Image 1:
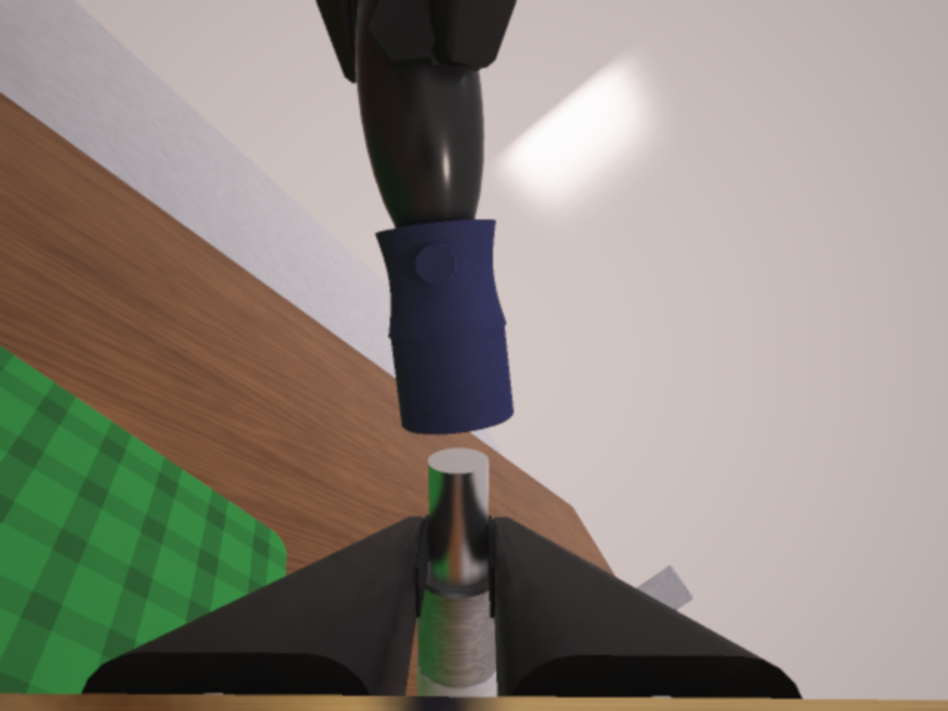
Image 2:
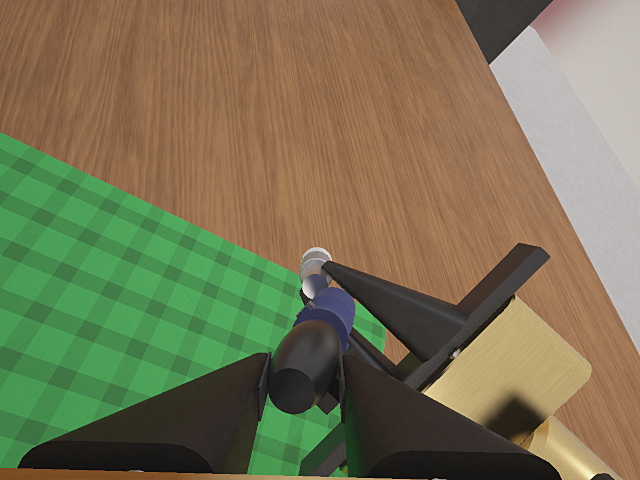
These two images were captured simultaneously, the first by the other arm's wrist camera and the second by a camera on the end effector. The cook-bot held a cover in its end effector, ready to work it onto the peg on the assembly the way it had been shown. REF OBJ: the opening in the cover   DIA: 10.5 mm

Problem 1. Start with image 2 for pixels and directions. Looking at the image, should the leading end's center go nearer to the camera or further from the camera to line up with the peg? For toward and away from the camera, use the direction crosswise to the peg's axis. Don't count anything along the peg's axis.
Nearer
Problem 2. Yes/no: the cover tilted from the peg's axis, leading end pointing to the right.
Yes
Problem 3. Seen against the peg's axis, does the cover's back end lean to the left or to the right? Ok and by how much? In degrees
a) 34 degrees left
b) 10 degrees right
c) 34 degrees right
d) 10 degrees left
d
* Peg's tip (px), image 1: [458, 460]
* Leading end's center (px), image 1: [458, 419]
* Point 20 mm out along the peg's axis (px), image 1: [457, 338]
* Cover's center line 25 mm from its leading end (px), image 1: [437, 243]
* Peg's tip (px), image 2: [315, 286]
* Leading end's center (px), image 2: [333, 309]
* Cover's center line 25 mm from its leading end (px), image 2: [320, 333]
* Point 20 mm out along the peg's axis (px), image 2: [314, 301]
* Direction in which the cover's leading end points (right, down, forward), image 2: [0.18, -0.14, 0.97]
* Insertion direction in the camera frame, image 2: [0.00, -0.14, 0.99]
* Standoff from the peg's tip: 10 mm
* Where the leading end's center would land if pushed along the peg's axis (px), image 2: [332, 301]
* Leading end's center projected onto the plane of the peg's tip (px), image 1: [458, 484]
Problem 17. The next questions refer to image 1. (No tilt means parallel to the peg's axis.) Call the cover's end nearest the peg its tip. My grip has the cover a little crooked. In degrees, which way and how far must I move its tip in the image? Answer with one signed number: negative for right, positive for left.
6°
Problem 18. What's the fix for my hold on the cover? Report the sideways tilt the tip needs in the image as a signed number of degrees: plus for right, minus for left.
-6°
